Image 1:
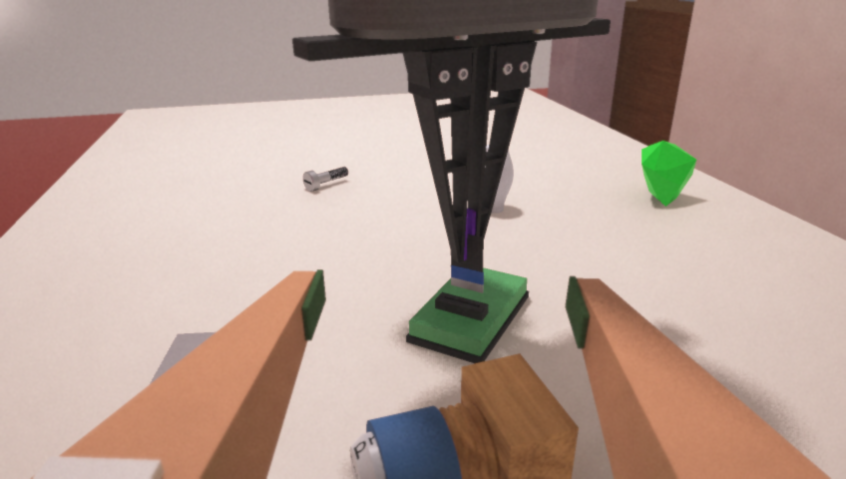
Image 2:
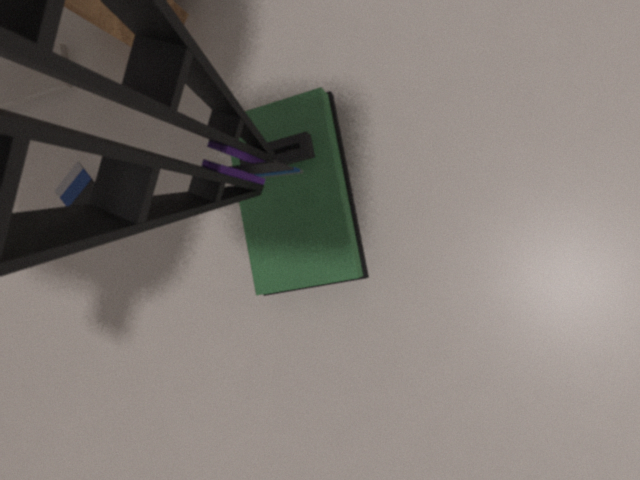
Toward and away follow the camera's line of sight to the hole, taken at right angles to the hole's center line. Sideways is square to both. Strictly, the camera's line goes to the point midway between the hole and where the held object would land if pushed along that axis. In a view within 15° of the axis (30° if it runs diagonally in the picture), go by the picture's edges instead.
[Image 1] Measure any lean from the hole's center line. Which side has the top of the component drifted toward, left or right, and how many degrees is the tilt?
Left, 2°
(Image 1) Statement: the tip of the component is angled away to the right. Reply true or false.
true
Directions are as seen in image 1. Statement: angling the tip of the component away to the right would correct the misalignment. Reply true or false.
false
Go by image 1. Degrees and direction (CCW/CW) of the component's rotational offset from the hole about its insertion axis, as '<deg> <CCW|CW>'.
7 CW
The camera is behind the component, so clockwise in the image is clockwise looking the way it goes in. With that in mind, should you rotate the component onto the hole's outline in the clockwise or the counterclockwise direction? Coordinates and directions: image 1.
Rotate it in the counterclockwise direction.
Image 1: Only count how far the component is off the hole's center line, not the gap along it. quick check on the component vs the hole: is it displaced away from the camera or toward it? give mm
away from the camera, 7.1 mm
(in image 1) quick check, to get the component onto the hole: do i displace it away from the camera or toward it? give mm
toward the camera, 7.1 mm
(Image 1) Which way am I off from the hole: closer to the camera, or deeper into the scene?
Deeper into the scene.
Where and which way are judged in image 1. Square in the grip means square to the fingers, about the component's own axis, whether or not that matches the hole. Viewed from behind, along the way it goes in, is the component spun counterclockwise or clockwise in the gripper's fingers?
counterclockwise
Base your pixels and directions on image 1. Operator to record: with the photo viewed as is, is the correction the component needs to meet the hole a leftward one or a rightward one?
Leftward
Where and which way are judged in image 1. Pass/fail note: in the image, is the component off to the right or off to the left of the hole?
Off to the right
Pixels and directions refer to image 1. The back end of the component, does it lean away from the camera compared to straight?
Yes
